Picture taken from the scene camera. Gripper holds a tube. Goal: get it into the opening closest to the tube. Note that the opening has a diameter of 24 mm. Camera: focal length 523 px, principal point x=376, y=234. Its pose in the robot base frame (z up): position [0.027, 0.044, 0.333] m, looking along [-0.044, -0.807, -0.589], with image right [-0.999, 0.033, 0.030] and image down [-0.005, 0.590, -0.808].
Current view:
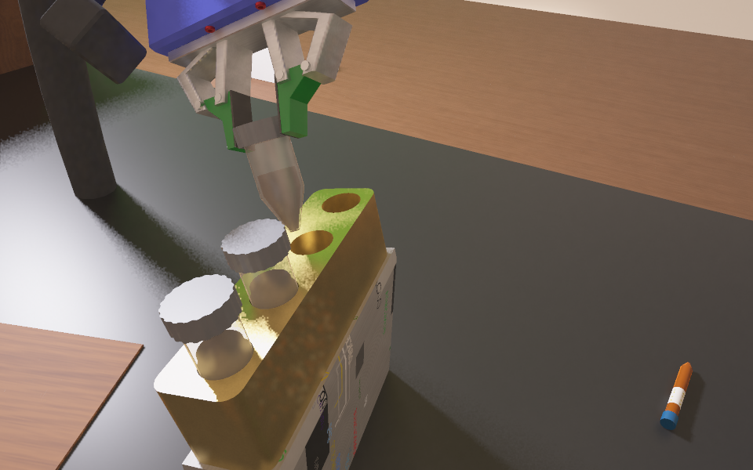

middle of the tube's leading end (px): x=294, y=230
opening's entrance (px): x=311, y=242
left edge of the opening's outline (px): x=289, y=248
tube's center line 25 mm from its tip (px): x=280, y=184
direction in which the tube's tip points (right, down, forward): [0.26, 0.94, 0.20]
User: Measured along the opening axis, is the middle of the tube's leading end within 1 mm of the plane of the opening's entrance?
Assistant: no
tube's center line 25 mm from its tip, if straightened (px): x=281, y=188
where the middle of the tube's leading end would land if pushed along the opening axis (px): x=300, y=247
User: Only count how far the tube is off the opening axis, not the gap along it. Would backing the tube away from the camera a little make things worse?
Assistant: No
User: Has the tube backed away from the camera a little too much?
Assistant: No
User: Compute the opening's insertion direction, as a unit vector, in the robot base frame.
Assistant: [-0.21, 0.08, -0.97]
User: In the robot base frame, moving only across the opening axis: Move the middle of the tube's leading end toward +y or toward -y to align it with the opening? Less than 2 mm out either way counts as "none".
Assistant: -y
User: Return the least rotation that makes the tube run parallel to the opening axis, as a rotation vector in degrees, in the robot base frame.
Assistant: [-19, -5, 4]
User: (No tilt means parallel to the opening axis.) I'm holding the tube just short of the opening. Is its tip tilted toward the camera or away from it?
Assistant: Toward the camera.
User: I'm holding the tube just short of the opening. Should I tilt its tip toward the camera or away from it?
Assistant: Away from the camera.
